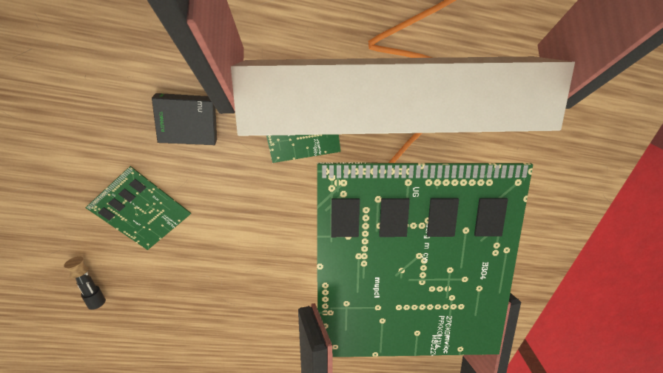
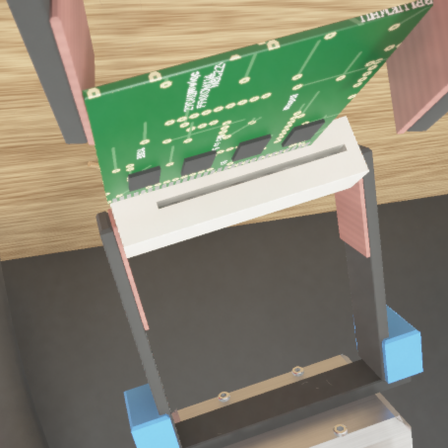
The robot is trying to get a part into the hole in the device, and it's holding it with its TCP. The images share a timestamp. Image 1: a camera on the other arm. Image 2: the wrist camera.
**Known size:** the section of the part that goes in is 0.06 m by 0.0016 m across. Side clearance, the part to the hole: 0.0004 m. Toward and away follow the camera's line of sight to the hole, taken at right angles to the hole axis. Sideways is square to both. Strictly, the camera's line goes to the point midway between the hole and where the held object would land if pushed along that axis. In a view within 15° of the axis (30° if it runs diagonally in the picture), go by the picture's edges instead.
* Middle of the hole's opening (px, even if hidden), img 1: (376, 125)
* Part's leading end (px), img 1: (425, 163)
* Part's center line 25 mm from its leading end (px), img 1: (418, 244)
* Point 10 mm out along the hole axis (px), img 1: (375, 161)
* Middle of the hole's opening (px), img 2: (253, 175)
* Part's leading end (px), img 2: (210, 171)
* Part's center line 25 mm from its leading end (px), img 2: (225, 138)
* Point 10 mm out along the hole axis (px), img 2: (259, 164)
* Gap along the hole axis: 11.3 mm
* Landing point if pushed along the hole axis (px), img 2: (206, 184)
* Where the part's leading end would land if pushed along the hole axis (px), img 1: (428, 122)
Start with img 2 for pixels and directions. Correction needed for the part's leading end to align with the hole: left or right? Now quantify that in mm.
11.8 mm right
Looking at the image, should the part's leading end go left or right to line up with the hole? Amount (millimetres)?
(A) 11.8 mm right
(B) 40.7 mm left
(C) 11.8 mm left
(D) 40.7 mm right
A
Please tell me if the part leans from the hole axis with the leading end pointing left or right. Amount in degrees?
3° left
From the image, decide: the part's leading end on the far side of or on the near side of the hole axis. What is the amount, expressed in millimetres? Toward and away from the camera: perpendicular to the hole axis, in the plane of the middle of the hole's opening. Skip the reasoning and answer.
8.0 mm to the near side
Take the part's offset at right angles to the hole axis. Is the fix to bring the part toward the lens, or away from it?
Away from the lens, 8.0 mm.
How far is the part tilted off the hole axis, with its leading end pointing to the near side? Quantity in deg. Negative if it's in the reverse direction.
-1
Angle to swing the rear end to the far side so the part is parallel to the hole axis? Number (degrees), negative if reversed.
1
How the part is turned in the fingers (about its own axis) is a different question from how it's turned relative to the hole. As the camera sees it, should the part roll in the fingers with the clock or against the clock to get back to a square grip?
with the clock
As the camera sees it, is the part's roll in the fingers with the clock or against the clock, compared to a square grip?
against the clock
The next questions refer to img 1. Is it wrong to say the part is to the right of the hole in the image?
No
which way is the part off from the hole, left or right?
right
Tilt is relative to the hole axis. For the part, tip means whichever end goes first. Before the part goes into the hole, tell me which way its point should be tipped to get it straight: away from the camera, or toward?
Toward
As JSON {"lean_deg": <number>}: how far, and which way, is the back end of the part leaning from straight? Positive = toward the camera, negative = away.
{"lean_deg": 3}
